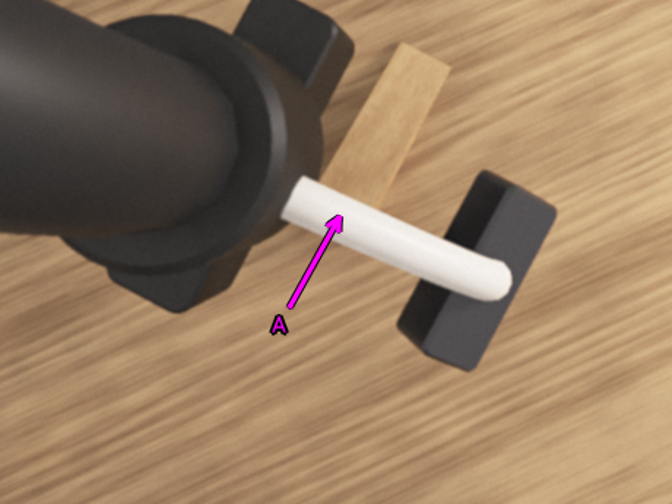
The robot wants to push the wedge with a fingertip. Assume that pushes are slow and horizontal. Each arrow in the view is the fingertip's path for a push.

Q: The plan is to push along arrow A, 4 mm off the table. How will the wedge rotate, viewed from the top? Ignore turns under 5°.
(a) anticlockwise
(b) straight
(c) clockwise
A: b
